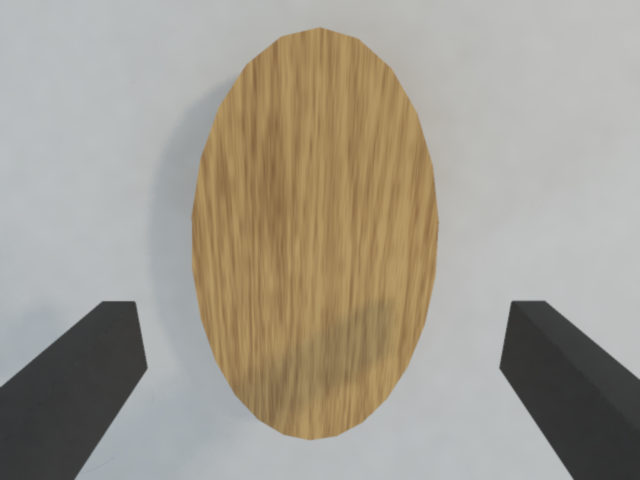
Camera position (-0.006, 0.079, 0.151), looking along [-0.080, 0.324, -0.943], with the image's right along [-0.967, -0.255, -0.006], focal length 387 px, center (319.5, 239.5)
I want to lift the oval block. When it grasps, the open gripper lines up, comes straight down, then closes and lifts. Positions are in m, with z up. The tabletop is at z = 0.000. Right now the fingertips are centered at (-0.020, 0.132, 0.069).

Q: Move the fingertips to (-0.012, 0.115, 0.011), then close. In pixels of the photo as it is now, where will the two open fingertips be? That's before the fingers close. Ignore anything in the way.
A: (191, 206) and (433, 205)

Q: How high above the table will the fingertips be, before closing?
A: 0.011 m

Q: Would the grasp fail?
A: No.

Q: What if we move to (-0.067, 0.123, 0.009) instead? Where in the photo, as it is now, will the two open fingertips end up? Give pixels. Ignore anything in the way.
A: (329, 258) and (558, 257)

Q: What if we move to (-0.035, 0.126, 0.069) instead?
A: (203, 328) and (569, 328)

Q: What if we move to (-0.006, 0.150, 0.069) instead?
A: (79, 379) and (425, 380)

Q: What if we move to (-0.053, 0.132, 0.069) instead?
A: (270, 365) and (624, 365)
